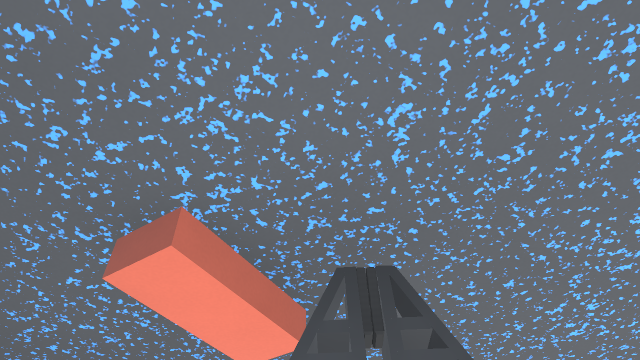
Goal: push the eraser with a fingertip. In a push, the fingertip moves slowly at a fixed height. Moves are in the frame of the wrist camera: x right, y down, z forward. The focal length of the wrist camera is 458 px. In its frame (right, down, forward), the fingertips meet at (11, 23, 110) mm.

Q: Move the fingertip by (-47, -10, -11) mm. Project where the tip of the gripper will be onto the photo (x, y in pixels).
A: (152, 237)

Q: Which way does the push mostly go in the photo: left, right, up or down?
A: left

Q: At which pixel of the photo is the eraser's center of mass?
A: (217, 296)

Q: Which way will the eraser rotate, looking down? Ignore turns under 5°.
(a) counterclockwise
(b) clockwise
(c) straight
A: a

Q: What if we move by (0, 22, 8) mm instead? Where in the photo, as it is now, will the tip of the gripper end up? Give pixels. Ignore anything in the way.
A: (362, 354)

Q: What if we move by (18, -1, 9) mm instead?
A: (430, 265)

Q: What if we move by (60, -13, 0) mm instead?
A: (617, 222)
